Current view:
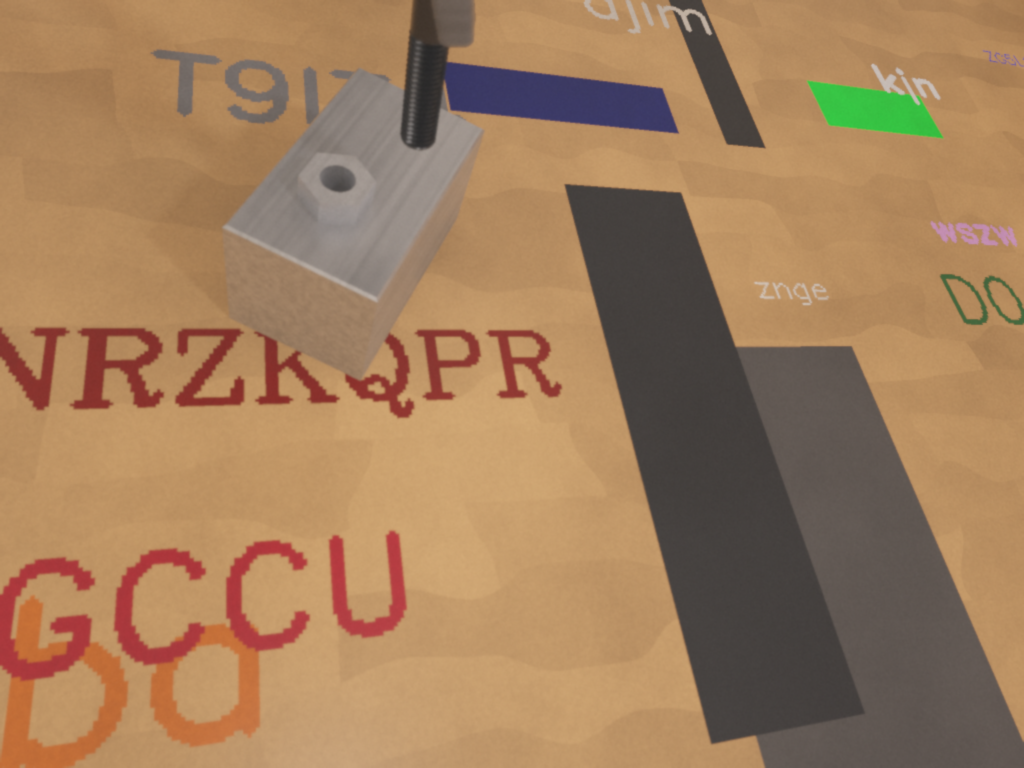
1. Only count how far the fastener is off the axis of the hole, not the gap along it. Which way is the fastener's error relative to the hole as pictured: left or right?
Right
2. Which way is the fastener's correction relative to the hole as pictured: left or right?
Left
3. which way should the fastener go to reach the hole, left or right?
left
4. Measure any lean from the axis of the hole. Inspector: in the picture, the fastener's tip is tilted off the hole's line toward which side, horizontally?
Right
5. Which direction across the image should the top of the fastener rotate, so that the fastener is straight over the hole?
Right
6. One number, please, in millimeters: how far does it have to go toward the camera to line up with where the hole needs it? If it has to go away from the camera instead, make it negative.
-1 mm
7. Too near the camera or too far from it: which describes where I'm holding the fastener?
Too near the camera.
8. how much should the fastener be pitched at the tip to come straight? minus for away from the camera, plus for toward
+3°
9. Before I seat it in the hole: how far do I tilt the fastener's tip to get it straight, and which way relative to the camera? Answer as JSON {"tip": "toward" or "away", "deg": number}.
{"tip": "toward", "deg": 3}
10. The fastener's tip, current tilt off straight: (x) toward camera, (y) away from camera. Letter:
y
